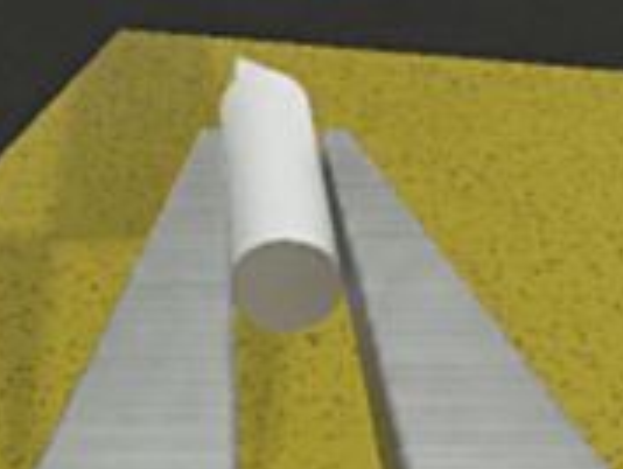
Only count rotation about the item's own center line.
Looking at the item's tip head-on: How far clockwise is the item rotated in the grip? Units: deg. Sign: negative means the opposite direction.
-23
